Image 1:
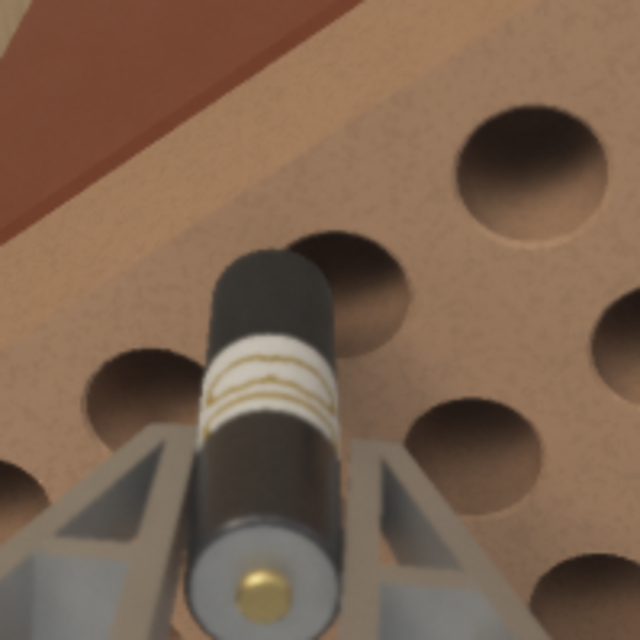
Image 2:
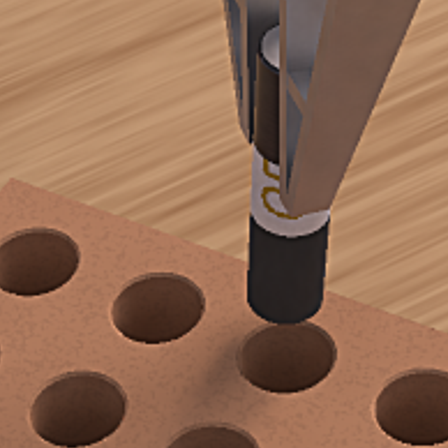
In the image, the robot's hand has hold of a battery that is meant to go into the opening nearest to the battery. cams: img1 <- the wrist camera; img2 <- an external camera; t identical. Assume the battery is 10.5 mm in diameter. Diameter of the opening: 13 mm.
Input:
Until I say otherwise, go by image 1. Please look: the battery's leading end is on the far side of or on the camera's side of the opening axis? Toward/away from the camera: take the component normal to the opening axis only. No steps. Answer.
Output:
camera's side

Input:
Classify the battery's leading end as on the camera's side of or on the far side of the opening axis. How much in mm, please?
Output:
camera's side, 2 mm

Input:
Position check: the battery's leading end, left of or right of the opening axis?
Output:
left

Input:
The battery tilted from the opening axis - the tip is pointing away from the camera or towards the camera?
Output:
away

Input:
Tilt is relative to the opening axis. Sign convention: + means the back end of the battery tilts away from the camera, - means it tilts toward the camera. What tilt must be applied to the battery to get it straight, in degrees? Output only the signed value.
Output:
+5

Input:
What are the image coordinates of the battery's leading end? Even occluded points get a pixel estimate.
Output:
(272,302)

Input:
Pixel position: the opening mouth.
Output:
(336,299)

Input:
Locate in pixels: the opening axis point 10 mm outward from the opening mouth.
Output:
(331,357)

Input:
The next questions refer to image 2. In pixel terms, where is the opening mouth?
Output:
(286,355)

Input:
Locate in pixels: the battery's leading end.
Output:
(284,298)

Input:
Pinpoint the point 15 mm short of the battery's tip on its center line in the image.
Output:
(289,219)

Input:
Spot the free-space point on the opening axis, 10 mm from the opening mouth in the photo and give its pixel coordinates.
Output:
(282,305)

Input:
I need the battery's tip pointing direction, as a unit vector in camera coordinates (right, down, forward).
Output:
[-0.03, 0.58, 0.81]

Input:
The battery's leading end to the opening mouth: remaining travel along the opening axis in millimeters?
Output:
5 mm

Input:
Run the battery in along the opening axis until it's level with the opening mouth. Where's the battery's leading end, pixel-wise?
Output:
(286,324)

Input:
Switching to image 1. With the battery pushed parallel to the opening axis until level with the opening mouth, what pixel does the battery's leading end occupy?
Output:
(276,273)
